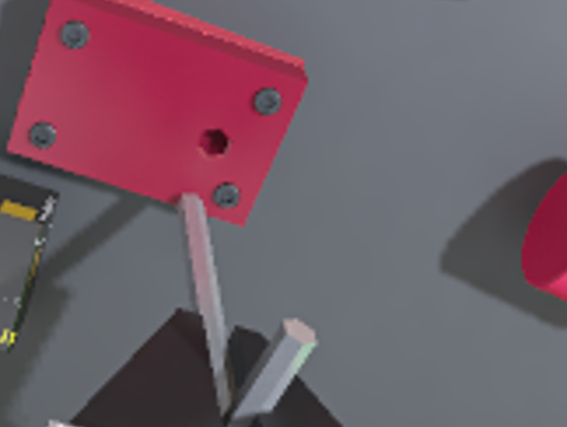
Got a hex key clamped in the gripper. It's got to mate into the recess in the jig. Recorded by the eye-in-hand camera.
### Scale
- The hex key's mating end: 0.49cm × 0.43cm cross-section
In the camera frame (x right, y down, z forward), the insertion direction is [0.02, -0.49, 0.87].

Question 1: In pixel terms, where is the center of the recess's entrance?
[213, 144]

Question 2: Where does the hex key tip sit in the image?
[189, 203]

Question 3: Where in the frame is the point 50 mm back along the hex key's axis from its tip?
[218, 389]

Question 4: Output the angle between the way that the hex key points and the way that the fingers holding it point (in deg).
8 degrees

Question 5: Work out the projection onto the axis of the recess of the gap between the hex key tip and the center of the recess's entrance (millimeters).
1.7 mm

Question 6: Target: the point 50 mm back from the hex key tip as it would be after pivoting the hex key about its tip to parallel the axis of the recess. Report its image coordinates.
[190, 363]

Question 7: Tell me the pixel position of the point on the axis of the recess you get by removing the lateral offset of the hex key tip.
[214, 148]

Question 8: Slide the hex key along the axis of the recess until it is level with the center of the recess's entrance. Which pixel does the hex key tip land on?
[189, 198]

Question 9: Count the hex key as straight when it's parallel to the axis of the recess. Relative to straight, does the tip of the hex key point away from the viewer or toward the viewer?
toward

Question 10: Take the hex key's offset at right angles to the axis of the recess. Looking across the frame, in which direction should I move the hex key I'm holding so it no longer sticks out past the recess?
To the right.

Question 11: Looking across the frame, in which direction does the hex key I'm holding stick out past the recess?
To the left.

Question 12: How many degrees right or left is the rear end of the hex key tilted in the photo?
5° right.

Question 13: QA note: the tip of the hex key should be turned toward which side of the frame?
Right

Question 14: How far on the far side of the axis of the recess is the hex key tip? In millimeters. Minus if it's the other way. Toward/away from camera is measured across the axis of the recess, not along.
+11.0

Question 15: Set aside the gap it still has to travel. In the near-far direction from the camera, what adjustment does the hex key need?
Move it nearer the camera.

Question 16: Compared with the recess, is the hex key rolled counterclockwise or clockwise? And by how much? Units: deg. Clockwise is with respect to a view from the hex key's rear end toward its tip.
Hard to tell from this view: somewhere between 29 degrees clockwise and 5 degrees counterclockwise. A closer look or another angle would help.

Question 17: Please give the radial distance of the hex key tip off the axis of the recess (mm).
12.0 mm
